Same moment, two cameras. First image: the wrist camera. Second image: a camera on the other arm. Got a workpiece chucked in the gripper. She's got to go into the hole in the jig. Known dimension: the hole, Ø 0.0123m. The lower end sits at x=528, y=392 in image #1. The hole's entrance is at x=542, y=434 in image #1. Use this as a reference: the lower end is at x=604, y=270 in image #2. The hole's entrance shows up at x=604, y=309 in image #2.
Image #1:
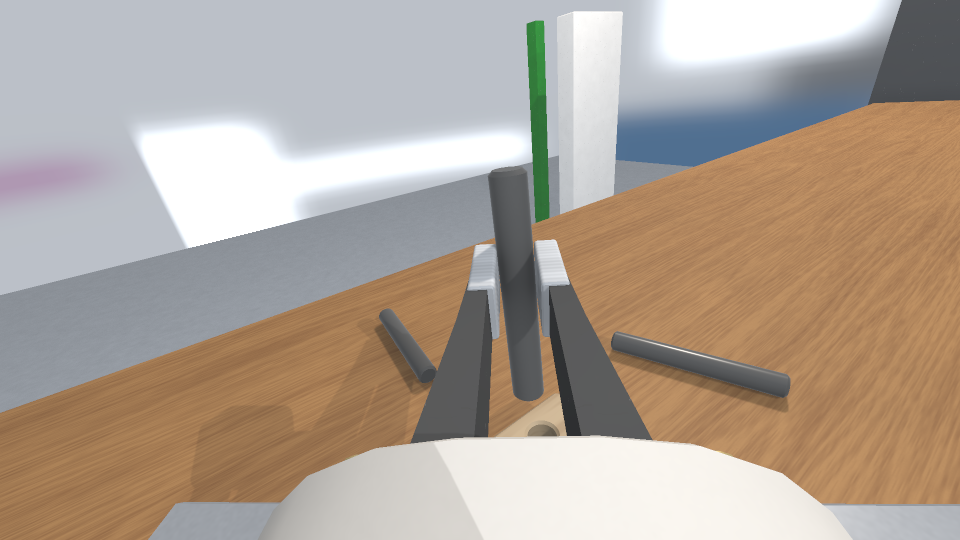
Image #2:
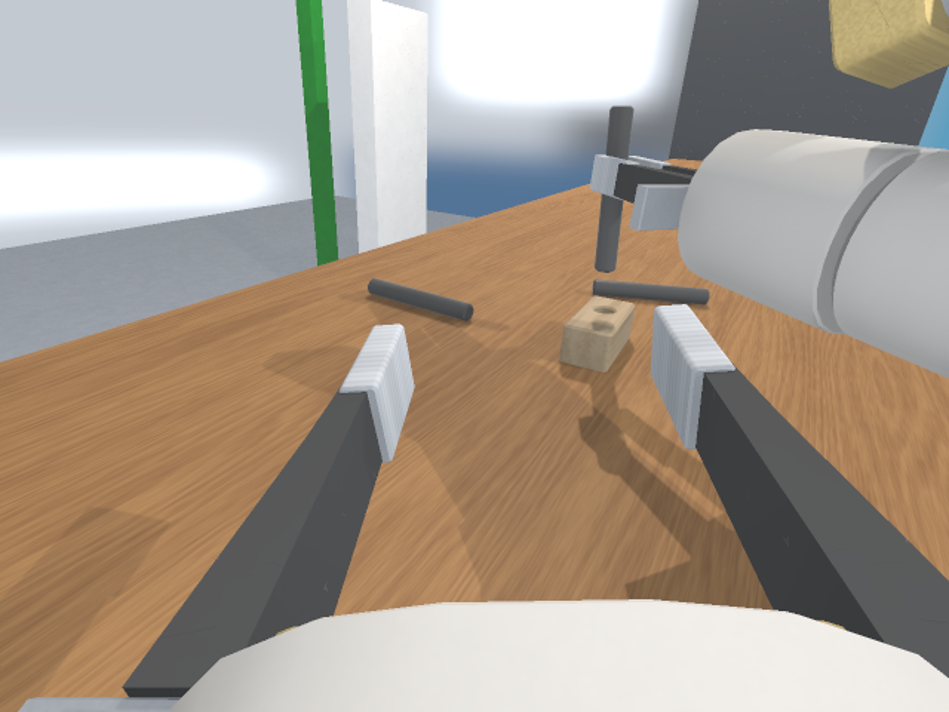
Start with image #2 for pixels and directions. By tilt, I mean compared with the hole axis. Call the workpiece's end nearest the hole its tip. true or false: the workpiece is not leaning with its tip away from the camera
true

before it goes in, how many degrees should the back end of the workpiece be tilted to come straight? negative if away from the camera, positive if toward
+2°

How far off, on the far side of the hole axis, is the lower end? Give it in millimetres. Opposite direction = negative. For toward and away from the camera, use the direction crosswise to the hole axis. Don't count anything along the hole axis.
-3

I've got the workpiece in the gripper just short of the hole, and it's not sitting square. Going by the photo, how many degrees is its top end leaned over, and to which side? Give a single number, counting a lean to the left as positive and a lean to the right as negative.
3°

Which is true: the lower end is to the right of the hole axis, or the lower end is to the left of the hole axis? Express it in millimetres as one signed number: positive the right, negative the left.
-3

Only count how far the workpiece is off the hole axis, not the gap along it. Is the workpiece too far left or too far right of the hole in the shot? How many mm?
Left, 3 mm

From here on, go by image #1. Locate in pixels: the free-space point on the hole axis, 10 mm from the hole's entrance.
x=541, y=417

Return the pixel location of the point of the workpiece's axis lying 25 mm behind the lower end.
x=523, y=338

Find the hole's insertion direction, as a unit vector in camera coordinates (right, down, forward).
[0.11, 0.89, 0.44]

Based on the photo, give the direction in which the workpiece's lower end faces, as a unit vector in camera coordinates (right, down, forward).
[0.13, 0.91, 0.39]

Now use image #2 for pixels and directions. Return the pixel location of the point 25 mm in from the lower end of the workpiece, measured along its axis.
x=609, y=225

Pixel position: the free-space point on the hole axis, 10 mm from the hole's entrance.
x=606, y=293

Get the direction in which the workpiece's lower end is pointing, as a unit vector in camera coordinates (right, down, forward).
[-0.01, 0.92, 0.39]

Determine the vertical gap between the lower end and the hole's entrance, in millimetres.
24

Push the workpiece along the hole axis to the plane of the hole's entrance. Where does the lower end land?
x=598, y=310

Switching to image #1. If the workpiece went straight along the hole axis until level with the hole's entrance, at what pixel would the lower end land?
x=531, y=436
